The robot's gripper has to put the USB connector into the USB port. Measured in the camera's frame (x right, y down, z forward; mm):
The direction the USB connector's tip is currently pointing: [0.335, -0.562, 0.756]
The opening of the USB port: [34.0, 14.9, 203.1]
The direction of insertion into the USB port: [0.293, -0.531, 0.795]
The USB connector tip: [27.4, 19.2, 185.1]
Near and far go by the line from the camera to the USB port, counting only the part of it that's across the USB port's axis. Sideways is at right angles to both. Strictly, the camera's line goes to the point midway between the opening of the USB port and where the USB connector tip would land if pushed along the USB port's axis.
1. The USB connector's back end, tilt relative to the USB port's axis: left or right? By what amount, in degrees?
2° left

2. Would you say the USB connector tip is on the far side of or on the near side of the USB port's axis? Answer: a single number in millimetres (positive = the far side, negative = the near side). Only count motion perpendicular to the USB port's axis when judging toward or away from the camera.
-6

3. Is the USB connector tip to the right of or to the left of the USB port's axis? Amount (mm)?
2 mm left

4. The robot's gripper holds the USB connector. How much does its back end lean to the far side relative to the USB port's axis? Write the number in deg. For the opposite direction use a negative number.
3
